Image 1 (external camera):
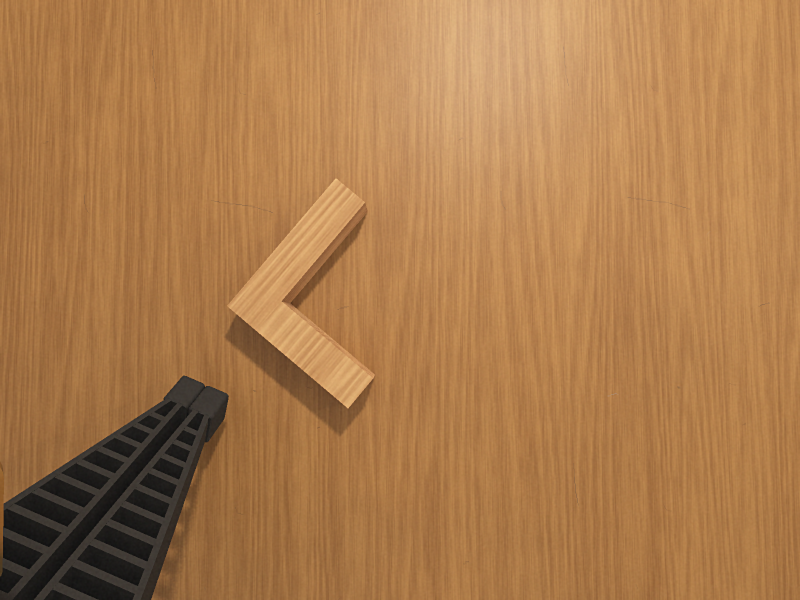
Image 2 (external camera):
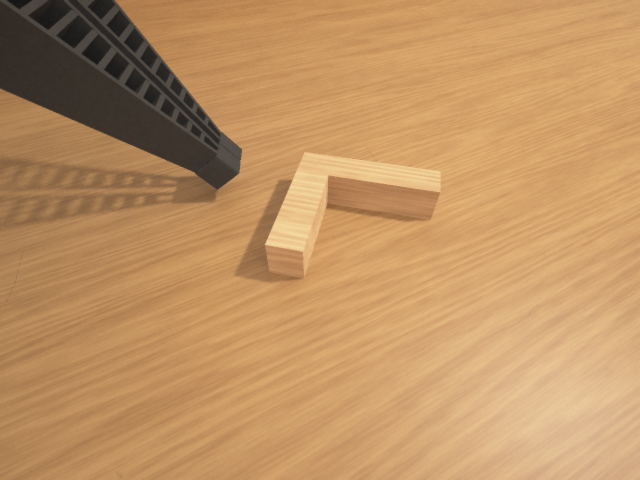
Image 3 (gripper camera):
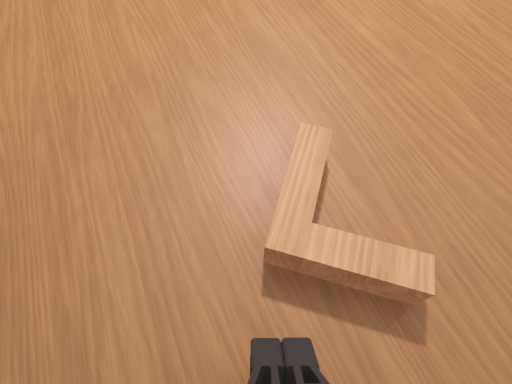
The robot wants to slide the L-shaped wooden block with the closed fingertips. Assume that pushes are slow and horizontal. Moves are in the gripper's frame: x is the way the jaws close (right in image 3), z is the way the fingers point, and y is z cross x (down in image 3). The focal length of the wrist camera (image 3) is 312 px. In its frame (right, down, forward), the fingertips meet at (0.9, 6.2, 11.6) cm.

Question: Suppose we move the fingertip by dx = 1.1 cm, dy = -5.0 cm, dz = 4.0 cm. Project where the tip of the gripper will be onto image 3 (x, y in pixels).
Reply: (297, 207)

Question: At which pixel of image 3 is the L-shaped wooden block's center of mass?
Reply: (323, 219)

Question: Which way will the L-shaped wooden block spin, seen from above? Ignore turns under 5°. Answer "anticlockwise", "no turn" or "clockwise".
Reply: clockwise
